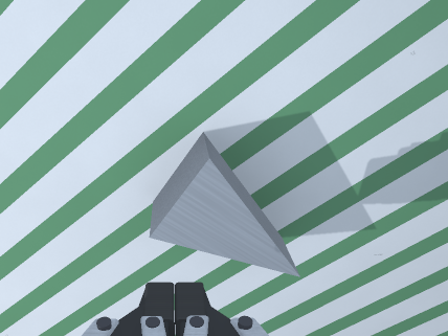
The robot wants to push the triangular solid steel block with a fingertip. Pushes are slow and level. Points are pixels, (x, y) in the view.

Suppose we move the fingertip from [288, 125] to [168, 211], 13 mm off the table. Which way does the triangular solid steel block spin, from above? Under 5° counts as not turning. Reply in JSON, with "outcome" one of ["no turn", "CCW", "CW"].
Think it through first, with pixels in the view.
In the view, it goes mostly left.
The center of mass is at [218, 209]. Projected to the push's height, it's at [216, 203].
The push's line passes above the center of mass.
Pushing left, above the center of mass, turns it counterclockwise.
Answer: {"outcome": "CCW"}
